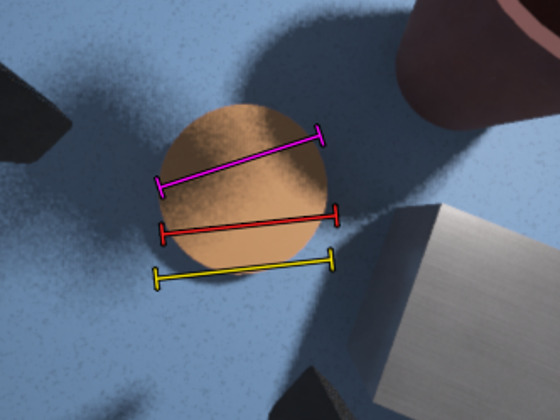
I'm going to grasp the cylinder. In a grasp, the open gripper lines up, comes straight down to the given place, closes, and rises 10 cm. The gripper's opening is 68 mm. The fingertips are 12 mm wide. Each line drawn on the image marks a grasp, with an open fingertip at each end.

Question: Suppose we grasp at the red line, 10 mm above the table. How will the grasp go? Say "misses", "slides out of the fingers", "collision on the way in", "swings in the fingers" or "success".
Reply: success
